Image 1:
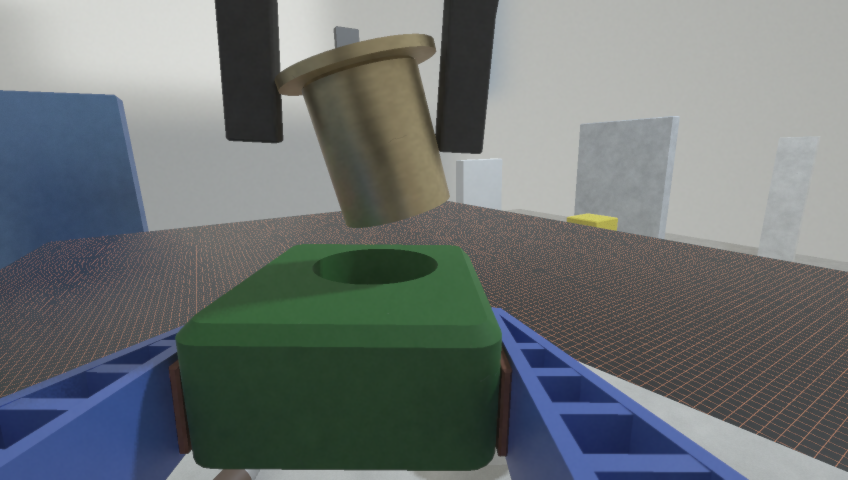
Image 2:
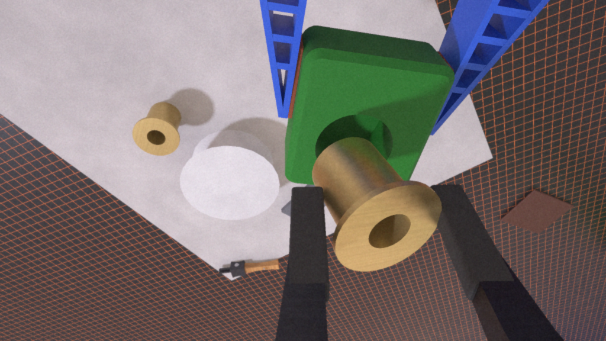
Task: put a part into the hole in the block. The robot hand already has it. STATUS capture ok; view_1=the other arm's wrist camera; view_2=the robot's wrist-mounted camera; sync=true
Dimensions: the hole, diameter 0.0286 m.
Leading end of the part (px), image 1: (397, 208)
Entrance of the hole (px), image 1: (376, 263)
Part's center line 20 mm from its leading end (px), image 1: (371, 117)
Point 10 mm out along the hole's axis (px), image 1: (375, 221)
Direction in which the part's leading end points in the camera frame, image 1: [0.25, 0.92, 0.29]
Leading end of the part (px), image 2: (345, 167)
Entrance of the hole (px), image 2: (353, 148)
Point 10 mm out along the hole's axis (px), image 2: (358, 165)
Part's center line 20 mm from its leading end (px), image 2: (372, 206)
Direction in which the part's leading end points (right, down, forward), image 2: [-0.31, -0.58, 0.76]
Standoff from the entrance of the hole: 13 mm
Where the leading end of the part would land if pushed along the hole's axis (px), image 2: (340, 145)
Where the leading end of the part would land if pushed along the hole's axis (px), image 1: (398, 264)
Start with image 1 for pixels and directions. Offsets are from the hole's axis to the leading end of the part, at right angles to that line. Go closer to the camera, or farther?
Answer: Farther.
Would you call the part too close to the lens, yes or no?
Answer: Yes
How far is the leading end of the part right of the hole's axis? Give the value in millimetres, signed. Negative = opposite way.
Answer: 5
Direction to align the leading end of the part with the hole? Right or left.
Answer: Left
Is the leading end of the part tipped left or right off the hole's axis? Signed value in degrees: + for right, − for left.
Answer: 16
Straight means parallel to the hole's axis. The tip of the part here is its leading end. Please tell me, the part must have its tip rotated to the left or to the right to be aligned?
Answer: To the left.
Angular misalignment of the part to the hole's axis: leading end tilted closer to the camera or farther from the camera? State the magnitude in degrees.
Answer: 3° farther
